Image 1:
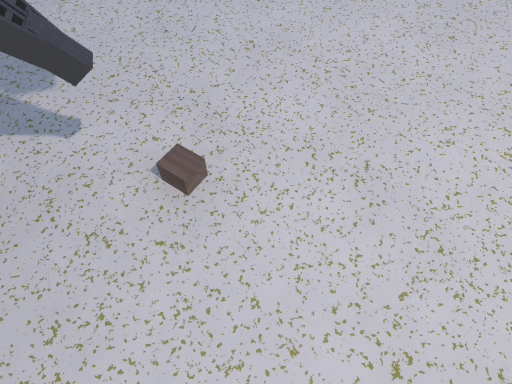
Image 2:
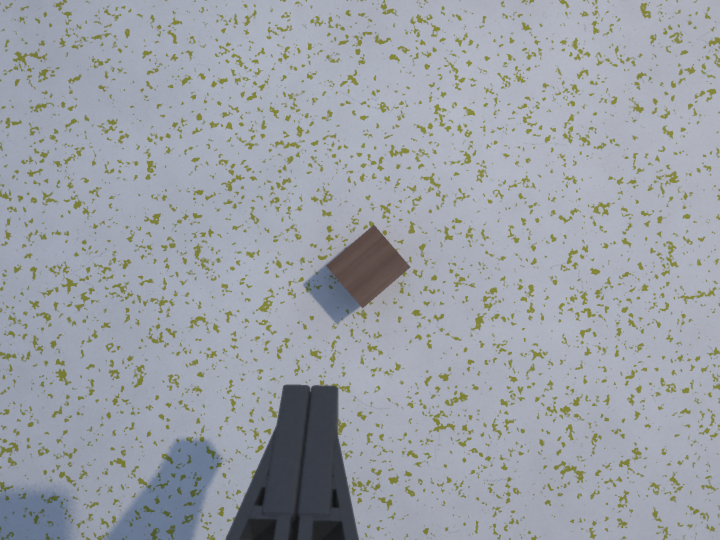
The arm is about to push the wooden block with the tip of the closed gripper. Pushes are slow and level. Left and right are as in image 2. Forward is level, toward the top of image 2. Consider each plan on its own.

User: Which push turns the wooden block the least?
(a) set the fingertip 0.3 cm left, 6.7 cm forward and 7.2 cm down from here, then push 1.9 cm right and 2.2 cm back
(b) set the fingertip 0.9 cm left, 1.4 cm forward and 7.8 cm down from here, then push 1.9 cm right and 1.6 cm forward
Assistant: (b)
